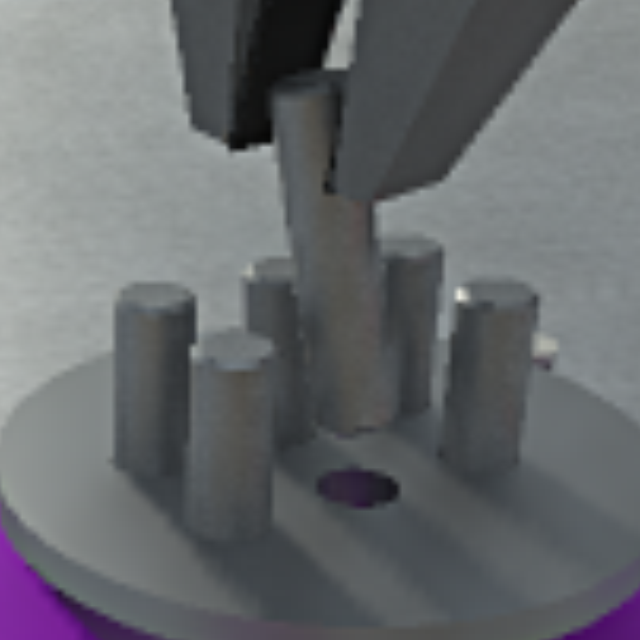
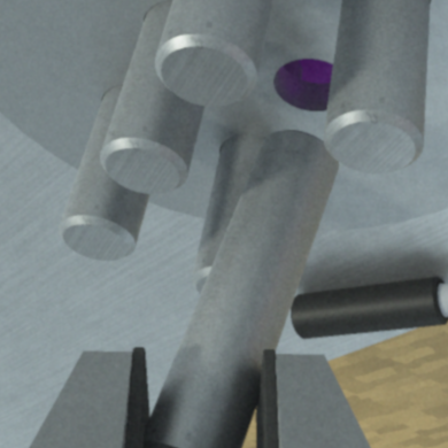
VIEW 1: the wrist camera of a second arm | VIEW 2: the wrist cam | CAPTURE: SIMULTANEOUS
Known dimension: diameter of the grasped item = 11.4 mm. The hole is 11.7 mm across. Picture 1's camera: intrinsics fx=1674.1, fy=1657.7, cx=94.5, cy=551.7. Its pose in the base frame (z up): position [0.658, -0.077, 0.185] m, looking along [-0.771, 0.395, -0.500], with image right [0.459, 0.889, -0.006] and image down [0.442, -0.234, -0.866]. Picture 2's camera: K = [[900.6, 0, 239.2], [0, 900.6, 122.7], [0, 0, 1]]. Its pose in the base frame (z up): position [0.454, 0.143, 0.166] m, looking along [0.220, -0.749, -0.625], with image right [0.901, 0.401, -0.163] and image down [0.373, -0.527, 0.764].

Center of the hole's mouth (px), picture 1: (358, 487)
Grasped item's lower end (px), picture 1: (357, 420)
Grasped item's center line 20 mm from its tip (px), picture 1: (338, 281)
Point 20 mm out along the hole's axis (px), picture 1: (369, 355)
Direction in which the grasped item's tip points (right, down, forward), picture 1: [0.19, 0.88, 0.44]
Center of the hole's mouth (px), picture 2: (312, 85)
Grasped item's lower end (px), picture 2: (302, 150)
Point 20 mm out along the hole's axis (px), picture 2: (295, 195)
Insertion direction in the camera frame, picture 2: [0.16, -0.76, 0.62]
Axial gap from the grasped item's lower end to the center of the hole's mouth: 11.0 mm
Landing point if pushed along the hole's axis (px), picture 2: (311, 93)
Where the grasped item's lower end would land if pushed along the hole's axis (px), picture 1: (351, 491)
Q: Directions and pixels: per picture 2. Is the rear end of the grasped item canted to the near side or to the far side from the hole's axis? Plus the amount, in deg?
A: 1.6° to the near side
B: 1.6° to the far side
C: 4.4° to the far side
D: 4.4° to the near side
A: C
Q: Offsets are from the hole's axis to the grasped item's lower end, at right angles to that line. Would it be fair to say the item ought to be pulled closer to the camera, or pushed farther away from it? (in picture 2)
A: pulled
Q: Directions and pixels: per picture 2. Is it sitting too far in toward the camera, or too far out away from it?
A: Too far out away from it
